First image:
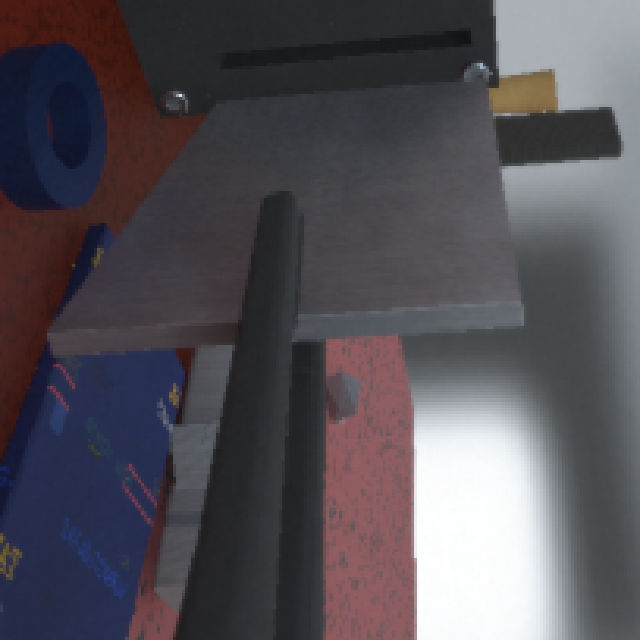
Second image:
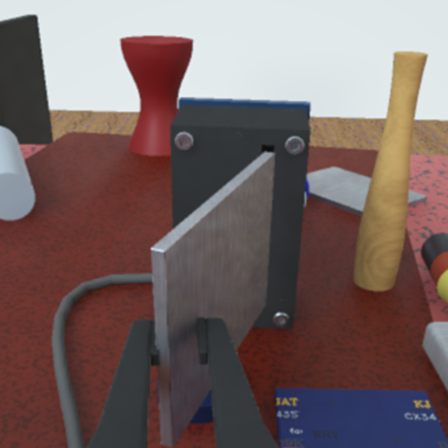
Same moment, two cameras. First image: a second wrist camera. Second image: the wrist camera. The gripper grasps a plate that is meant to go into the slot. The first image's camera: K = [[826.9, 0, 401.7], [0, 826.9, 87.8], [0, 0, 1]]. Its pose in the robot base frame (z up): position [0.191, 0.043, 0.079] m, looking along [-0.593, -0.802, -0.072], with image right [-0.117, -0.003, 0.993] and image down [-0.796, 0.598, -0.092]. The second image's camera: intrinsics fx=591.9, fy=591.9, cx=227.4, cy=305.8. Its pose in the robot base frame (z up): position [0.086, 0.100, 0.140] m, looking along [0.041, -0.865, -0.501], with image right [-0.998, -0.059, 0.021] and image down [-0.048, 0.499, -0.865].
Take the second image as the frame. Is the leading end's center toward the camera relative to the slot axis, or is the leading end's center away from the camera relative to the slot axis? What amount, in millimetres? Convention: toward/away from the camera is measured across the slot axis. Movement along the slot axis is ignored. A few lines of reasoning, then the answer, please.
The second image: leading end at [265, 233], slot at [264, 222]
The first image: leading end at [351, 97], slot at [342, 50]
Let g be the gap along the axis, d the offset away from the second image's camera, and s the offset to the right in the second image
s ≈ 0.7 mm
In the second image it looks 3.9 mm out along the axis: 0.37 g + 0.93 d = 3.9
In the first image it looks 10.1 mm out along the axis: 0.56 g + 0.22 d + 0.8 s = 10.1
Solving: g = 18.2 mm, d = -3.1 mm
Answer: toward, 3.1 mm
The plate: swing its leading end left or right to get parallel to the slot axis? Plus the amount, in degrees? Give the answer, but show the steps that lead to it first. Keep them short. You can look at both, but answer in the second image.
Leading end at [265, 233]
50 mm back along its center line: [214, 294]
If it were straight, that would be at [263, 299]
The difference has a component of 48.9 px left
At about 3.34 px/mm, that's 48.9 / 3.34 = 14.6 mm
Its tail end leans asin(14.6 / 50) = 17° that way, so its leading end points right
Answer: left, 17 degrees
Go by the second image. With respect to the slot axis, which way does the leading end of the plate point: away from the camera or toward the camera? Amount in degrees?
0 degrees
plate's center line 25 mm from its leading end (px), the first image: [338, 141]
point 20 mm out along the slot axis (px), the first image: [336, 101]
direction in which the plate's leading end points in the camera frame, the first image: [0.05, -0.33, 0.94]
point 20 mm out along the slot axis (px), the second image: [263, 242]
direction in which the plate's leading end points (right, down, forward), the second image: [0.36, -0.47, 0.81]
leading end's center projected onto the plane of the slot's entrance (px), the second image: [266, 215]
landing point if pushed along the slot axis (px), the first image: [355, 51]
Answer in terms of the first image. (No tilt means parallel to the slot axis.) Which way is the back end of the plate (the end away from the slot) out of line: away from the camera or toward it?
Toward it
